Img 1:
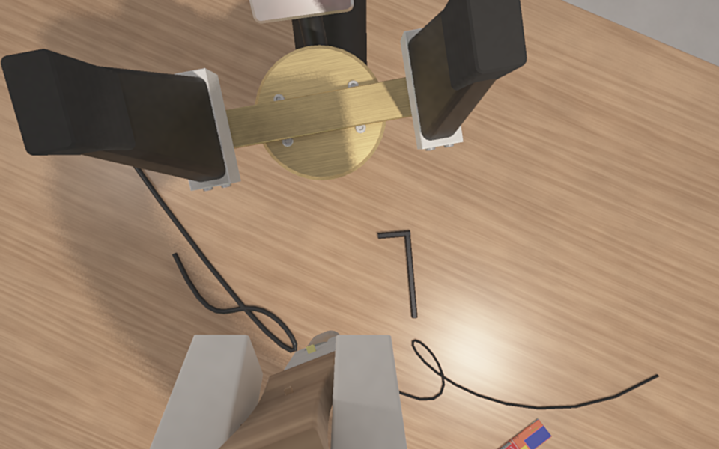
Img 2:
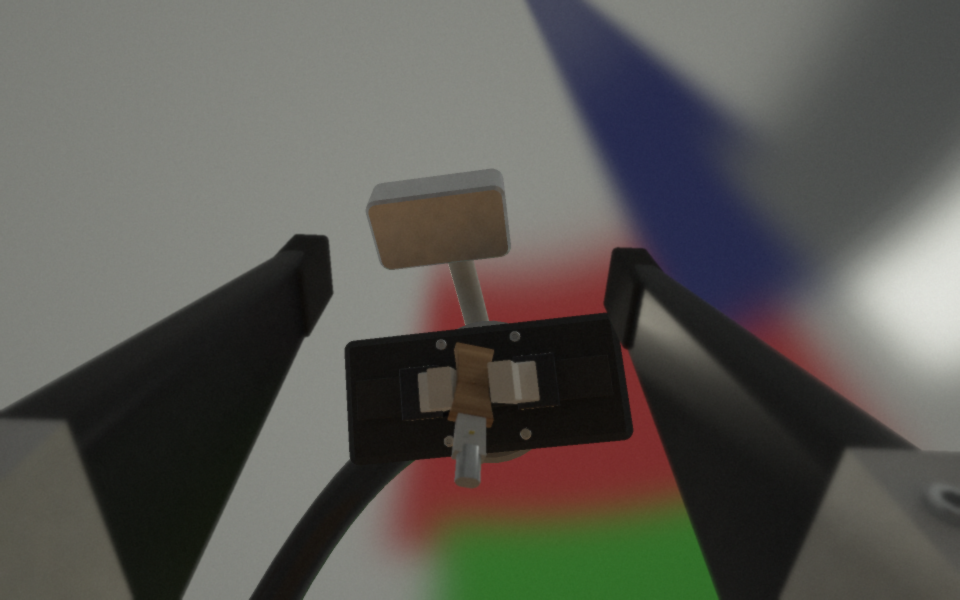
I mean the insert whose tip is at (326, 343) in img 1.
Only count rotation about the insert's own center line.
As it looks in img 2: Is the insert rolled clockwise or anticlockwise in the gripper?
Clockwise

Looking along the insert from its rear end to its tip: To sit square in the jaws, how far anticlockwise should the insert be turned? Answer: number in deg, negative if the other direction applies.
-21

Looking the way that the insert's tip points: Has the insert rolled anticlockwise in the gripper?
Yes
